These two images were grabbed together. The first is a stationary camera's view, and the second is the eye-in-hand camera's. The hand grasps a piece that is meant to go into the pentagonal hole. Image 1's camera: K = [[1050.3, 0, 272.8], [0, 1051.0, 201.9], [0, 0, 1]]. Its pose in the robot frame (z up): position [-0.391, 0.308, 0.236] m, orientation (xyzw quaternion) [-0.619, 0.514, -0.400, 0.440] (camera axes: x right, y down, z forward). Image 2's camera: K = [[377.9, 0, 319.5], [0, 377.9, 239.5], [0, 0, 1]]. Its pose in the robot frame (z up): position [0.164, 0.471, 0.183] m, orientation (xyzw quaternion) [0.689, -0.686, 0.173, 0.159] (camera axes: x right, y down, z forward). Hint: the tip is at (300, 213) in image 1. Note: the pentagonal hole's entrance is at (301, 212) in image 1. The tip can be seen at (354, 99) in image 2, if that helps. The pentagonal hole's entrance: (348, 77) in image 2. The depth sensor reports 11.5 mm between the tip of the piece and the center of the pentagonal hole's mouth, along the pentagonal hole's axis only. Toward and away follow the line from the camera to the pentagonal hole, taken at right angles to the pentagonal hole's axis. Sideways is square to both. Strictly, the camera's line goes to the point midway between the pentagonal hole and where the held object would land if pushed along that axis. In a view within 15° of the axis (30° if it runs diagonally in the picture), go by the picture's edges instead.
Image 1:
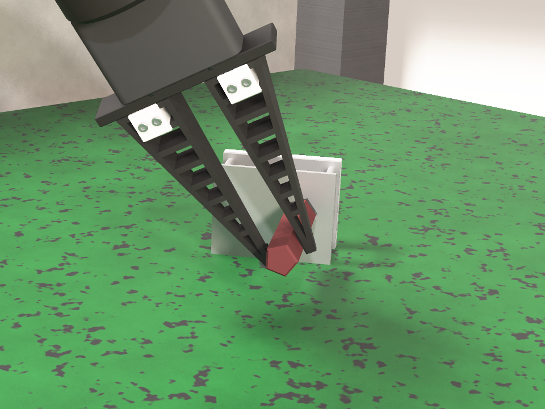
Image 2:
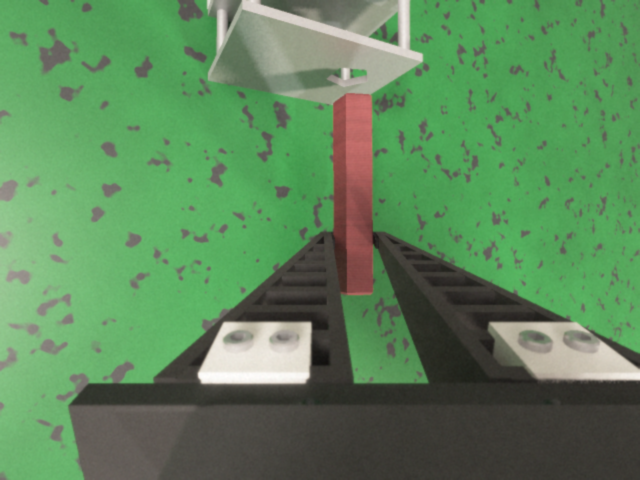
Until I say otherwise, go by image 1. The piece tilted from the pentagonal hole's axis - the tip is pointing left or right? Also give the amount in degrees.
Left, 0.2°

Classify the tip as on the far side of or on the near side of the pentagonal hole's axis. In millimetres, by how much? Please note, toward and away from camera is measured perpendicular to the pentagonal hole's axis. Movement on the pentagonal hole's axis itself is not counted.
Near side, 4 mm
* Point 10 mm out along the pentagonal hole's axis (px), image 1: (299, 217)
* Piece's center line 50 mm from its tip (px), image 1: (289, 238)
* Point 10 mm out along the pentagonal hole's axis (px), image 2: (348, 98)
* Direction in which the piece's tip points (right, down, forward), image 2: [0.00, -1.00, 0.02]
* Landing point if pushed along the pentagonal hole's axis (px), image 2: (354, 74)
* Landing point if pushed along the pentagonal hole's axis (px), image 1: (302, 207)
